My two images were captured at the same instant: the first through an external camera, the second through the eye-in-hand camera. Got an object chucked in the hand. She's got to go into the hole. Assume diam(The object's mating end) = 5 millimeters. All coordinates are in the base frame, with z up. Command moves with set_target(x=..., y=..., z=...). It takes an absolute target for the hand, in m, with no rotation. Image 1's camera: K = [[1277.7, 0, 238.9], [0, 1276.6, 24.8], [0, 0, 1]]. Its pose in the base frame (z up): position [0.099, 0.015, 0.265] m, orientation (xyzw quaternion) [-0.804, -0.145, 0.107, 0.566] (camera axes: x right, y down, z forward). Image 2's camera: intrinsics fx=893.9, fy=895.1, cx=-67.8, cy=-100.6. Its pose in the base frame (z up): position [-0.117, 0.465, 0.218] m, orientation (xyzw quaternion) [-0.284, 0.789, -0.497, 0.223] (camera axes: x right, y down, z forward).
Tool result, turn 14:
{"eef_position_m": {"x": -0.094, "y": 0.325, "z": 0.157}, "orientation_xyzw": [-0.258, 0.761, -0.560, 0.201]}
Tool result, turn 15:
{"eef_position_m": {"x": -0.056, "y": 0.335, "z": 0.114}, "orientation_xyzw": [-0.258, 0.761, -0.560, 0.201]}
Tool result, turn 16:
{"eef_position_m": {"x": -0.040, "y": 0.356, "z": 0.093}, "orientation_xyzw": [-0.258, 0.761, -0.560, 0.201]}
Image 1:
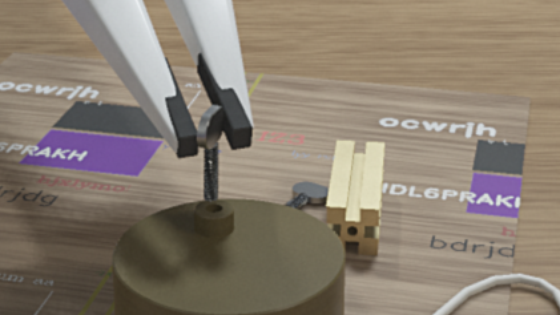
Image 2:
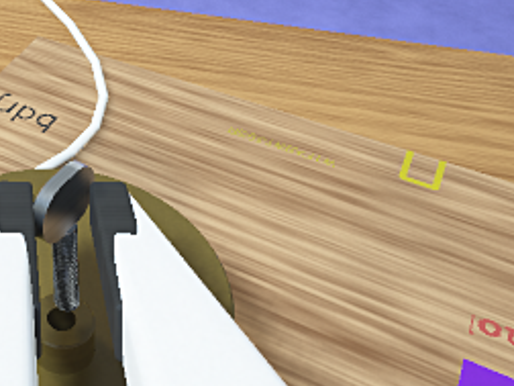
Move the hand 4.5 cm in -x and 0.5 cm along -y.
set_target(x=-0.085, y=0.351, z=0.093)
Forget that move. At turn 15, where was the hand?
{"x": -0.056, "y": 0.335, "z": 0.114}
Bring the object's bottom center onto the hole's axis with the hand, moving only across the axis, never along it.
set_target(x=-0.039, y=0.357, z=0.093)
